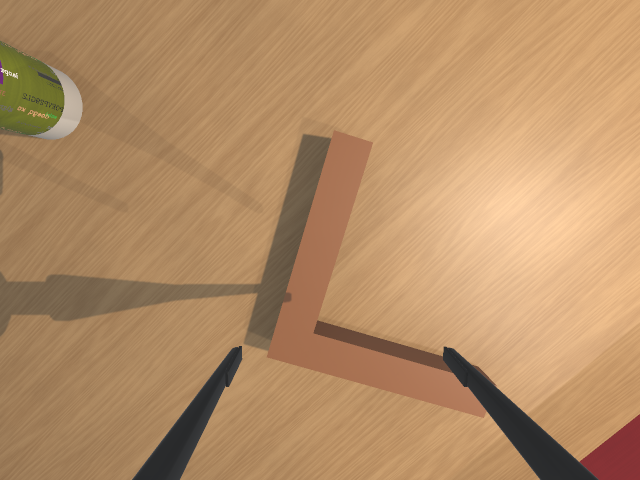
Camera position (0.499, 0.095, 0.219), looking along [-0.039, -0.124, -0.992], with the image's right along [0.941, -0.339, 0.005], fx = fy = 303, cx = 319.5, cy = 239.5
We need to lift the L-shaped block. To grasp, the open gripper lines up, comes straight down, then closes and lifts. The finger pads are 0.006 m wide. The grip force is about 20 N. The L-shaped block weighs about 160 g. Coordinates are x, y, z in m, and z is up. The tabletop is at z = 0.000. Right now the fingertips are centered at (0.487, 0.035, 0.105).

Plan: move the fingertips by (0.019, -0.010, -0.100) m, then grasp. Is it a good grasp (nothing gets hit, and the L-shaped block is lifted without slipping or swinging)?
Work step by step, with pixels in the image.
Open fingertips: (306, 288) and (416, 288)
Their height above the table: 0.005 m
Way in: a finger hits the L-shaped block at (303, 300).
Answer: No.
